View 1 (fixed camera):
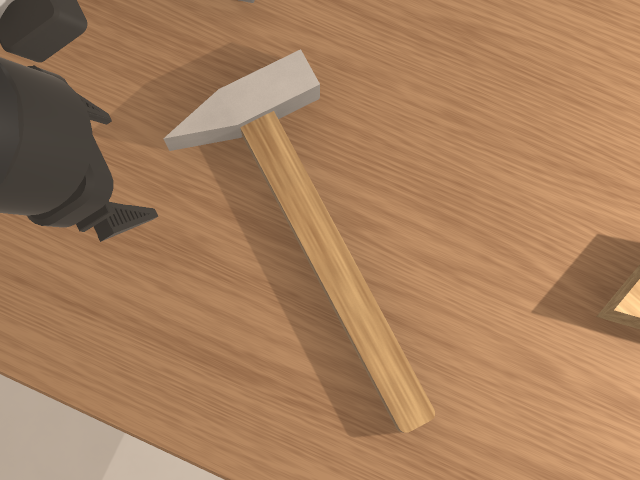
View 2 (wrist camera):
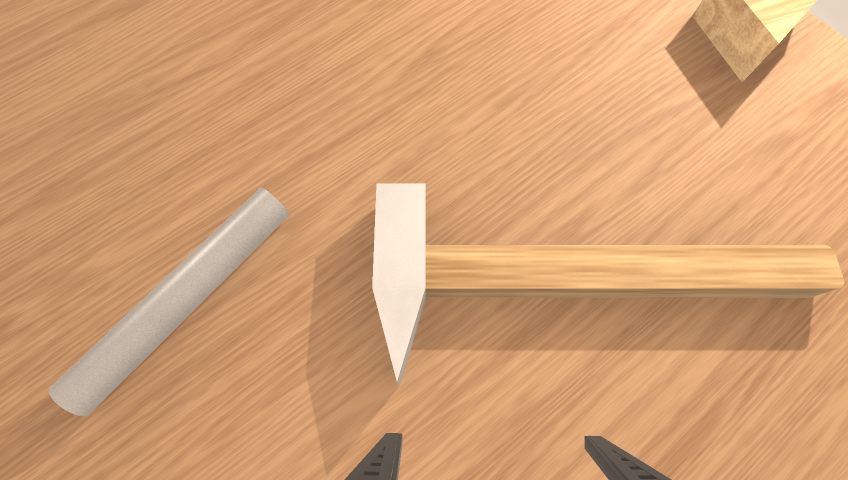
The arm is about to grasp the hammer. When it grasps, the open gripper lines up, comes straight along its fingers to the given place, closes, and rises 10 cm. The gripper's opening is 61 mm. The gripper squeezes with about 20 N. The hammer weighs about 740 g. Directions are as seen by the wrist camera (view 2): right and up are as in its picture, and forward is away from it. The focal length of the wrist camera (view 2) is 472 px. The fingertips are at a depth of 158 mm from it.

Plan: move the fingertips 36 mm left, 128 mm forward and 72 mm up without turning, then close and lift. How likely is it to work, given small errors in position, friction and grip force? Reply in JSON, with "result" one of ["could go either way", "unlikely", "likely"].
{"result": "likely"}

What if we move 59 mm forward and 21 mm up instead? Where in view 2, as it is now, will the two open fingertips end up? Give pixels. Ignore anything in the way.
(408, 340) and (540, 341)

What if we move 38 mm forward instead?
(406, 401) and (553, 403)
